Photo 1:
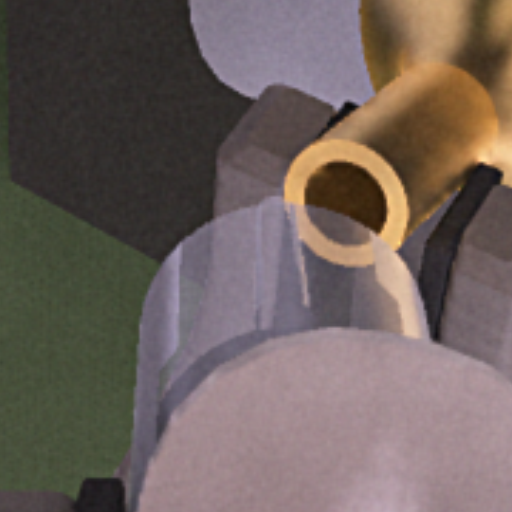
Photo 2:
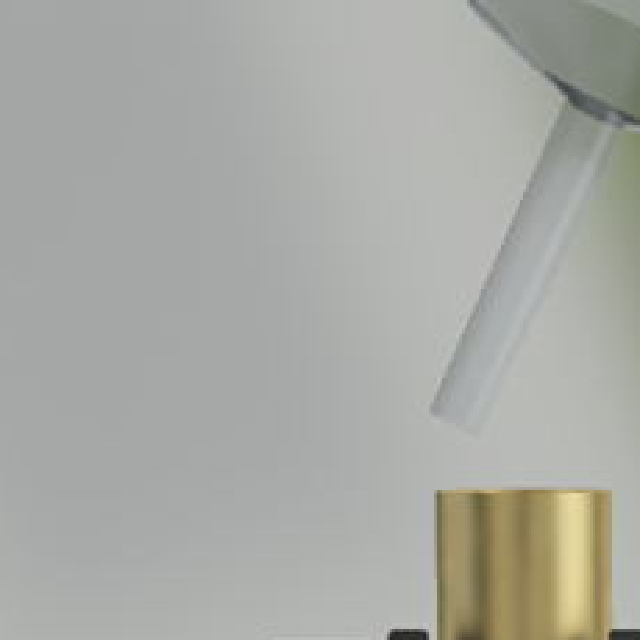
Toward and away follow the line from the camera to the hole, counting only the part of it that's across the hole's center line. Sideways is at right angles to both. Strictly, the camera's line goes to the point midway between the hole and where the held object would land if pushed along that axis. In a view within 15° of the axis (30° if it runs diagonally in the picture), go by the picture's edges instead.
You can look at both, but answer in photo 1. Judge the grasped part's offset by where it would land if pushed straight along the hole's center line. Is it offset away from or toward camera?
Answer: Away

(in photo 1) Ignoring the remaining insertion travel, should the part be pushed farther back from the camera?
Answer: No.

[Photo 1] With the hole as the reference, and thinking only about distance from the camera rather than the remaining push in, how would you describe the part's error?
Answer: Further from the camera than the target

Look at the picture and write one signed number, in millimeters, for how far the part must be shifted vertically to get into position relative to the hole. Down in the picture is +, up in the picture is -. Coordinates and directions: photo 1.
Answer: +2.8 mm

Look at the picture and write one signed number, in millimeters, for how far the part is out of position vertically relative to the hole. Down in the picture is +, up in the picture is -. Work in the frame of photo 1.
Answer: -2.8 mm

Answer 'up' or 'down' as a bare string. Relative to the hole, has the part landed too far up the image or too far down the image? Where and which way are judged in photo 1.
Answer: up

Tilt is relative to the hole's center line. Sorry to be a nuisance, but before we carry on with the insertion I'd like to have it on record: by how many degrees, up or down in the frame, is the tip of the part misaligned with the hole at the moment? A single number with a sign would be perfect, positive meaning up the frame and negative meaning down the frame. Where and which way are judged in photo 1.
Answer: +17°

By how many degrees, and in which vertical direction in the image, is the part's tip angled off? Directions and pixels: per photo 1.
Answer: 17° up

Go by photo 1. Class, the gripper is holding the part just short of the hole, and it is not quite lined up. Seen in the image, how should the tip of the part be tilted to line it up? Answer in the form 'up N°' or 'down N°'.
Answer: down 17°

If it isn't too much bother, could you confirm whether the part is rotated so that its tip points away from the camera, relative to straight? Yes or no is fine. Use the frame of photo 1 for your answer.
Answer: Yes
